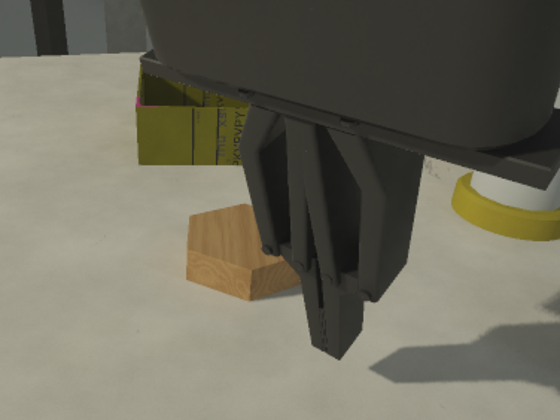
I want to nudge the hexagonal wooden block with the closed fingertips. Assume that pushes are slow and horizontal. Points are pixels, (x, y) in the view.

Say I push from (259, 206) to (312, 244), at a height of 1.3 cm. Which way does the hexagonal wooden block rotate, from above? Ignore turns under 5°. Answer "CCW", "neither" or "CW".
CW
